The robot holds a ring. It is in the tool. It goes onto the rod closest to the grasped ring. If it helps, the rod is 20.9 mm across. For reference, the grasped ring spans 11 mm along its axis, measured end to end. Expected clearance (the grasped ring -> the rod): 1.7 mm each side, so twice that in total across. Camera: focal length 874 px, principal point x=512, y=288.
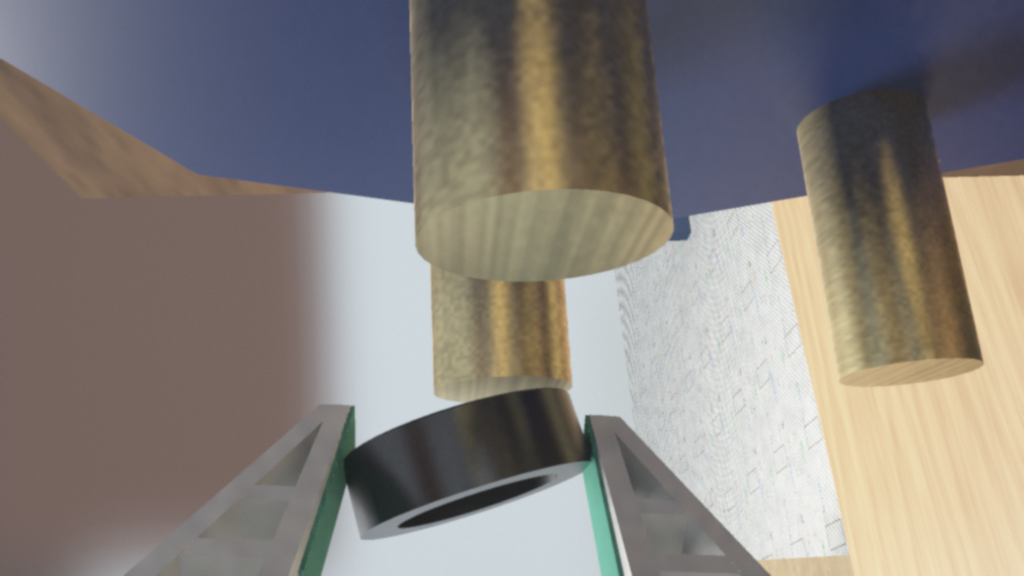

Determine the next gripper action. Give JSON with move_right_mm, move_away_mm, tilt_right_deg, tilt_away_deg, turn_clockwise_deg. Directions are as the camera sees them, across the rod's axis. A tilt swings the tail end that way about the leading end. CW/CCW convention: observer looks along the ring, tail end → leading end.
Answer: {"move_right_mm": 7.1, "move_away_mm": -1.3, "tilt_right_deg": -14, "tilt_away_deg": 2, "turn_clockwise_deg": 0}
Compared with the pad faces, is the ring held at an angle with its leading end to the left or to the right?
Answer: Left
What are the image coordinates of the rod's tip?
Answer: x=503, y=390
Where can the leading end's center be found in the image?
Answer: x=457, y=430
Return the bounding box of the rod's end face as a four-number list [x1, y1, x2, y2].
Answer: [434, 376, 572, 403]
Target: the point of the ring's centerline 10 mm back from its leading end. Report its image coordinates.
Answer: x=476, y=495
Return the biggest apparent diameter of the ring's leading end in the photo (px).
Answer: 238 px
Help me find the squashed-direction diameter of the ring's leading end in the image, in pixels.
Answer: 43 px
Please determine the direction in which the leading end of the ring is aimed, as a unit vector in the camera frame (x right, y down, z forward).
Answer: [-0.30, -0.90, 0.31]
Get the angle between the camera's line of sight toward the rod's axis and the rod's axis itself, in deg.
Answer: 79 degrees
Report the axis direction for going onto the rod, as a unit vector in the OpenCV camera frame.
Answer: [-0.05, -0.95, 0.30]
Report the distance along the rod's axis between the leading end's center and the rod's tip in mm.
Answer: 5.4 mm
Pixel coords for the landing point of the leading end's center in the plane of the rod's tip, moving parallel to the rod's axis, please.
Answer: x=456, y=394
